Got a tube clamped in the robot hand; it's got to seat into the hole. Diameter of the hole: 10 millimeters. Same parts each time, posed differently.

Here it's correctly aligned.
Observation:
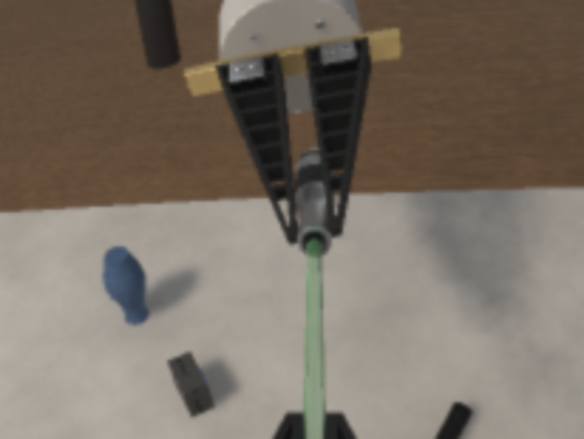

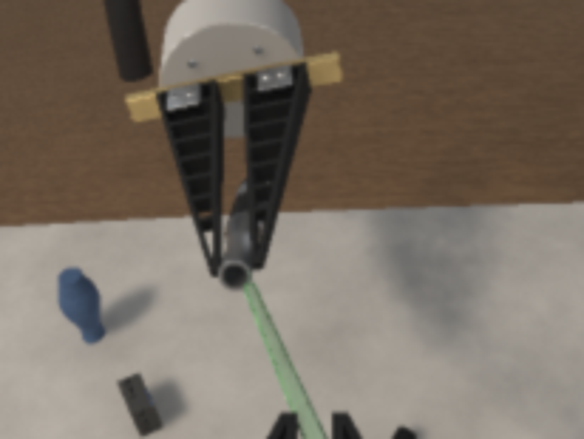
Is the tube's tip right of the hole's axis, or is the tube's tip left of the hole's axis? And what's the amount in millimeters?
7 mm right

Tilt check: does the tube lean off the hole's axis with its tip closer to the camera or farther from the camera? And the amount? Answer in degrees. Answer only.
11° farther

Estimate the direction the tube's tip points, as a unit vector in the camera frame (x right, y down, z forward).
[-0.20, -0.24, 0.95]

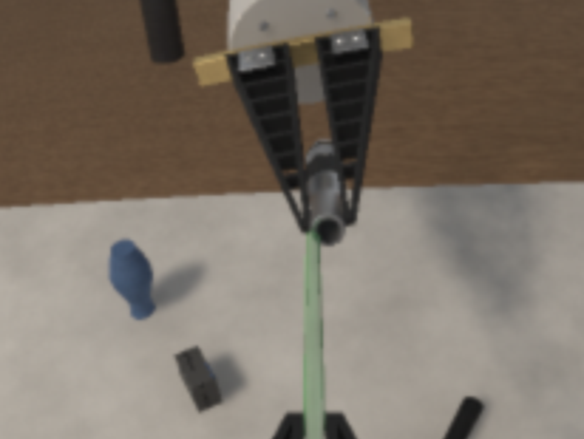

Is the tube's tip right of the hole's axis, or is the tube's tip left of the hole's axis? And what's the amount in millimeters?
6 mm left

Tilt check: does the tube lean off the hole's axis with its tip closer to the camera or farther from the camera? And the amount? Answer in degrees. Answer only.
2° closer

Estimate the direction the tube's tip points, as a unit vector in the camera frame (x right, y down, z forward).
[0.00, -0.41, 0.91]

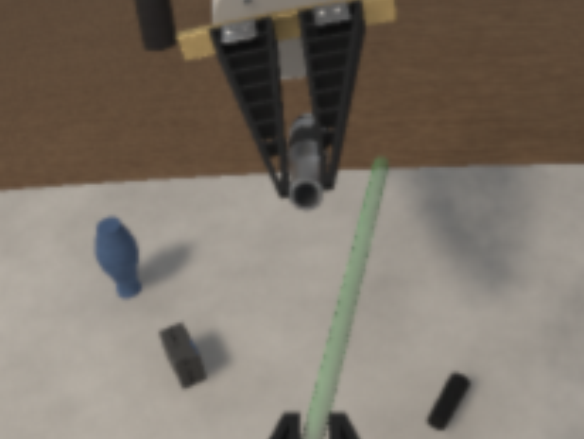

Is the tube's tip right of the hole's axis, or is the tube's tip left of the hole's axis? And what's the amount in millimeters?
30 mm right

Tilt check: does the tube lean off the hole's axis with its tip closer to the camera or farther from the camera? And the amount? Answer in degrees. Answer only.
16° closer

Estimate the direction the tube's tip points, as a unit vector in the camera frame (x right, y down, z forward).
[0.20, -0.64, 0.74]

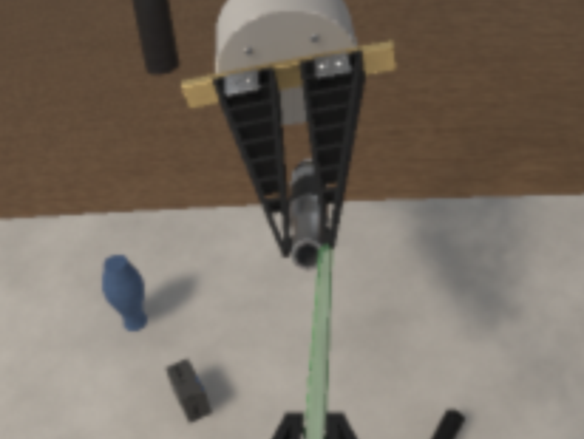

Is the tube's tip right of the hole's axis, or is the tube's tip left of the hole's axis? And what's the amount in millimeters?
7 mm right

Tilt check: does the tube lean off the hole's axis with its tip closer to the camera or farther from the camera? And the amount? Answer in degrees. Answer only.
1° farther

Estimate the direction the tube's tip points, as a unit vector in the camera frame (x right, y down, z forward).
[0.04, -0.37, 0.93]
